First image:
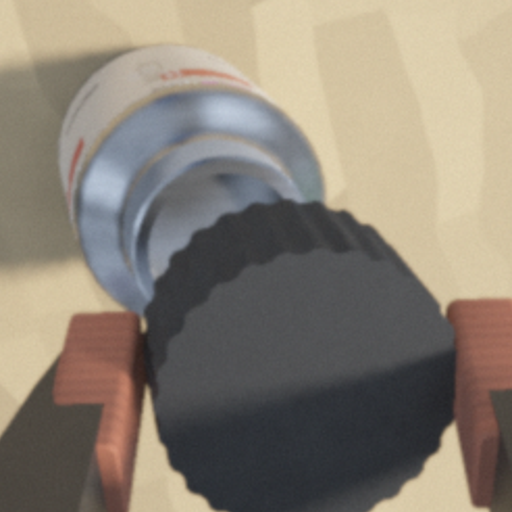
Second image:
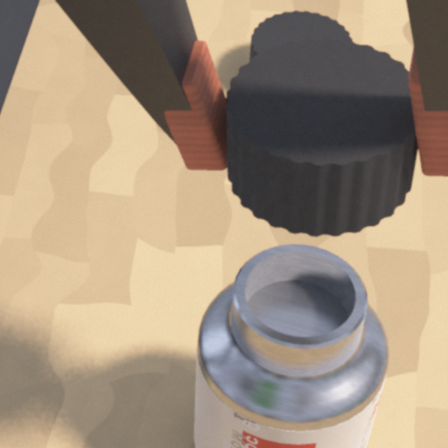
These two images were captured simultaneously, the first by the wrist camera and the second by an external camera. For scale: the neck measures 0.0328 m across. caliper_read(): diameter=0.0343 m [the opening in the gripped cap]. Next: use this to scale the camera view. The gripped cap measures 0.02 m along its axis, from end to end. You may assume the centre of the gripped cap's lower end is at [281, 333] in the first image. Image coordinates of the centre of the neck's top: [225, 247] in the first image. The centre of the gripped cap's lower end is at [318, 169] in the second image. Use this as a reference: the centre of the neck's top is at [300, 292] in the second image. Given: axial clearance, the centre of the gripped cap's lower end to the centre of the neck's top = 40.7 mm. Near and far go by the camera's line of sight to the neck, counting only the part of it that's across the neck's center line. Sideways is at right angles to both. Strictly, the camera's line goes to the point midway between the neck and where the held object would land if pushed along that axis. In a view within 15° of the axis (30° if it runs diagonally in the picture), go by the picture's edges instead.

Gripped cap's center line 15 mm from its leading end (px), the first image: [303, 381]
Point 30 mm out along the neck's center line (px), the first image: [264, 313]
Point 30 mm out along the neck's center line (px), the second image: [312, 208]
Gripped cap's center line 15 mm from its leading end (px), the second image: [322, 116]
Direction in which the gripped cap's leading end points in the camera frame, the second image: [0.08, 0.67, 0.73]
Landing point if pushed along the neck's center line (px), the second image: [301, 287]
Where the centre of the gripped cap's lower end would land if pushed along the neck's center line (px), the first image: [224, 240]
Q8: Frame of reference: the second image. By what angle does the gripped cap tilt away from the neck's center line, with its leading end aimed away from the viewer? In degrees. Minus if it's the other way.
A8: 0
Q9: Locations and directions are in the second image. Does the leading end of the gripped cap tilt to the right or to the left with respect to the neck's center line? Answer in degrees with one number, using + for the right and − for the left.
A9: +3
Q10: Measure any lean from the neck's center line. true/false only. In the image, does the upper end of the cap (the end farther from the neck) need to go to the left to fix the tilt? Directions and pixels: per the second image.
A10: false
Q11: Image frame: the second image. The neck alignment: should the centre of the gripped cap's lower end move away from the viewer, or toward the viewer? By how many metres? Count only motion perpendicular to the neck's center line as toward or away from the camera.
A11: 0.0014 m toward
